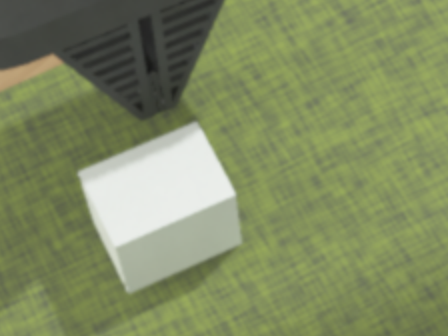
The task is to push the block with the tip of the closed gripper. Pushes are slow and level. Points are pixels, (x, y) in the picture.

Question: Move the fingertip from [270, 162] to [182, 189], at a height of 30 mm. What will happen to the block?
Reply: It slides along with almost no turn.
